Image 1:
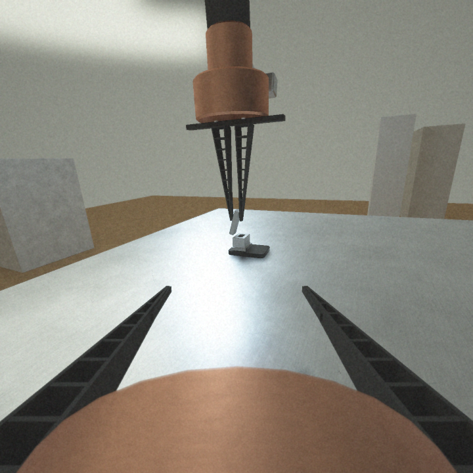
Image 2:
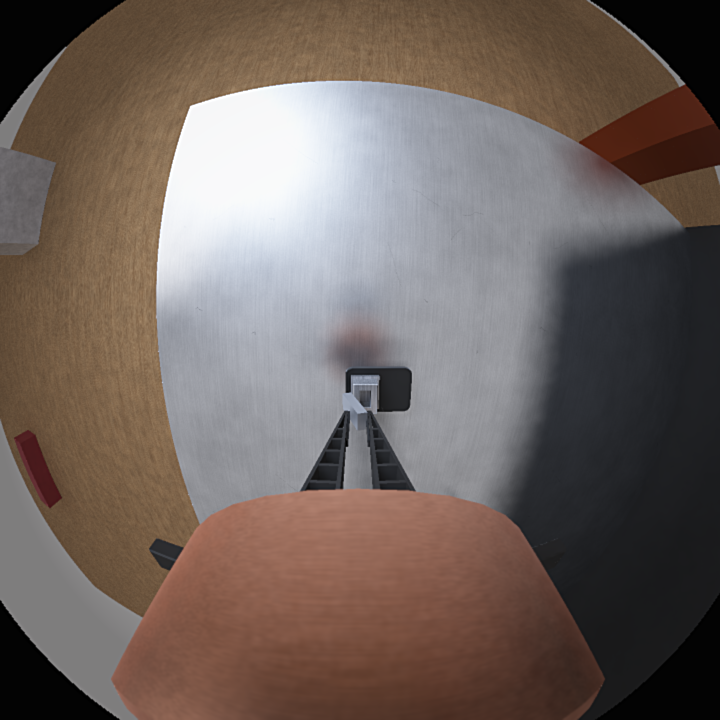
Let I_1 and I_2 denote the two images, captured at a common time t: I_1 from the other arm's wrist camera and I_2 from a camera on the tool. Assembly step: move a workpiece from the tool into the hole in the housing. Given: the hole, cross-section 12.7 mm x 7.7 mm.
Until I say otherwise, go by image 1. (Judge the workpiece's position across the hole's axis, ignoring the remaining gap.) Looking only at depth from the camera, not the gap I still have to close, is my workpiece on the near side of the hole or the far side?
It's on the far side.
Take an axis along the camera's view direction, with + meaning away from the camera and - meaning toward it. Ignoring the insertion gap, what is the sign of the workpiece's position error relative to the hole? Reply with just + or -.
+
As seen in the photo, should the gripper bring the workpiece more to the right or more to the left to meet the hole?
It should bring it more to the right.
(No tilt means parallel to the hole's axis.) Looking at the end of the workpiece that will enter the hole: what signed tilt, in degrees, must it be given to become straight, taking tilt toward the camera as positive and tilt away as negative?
8.0°
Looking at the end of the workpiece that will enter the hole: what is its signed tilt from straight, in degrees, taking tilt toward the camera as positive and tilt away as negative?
-8.0°
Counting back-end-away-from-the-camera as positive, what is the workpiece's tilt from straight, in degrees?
-8.0 degrees
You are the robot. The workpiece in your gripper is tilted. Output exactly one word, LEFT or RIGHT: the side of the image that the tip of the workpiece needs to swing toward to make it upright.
RIGHT
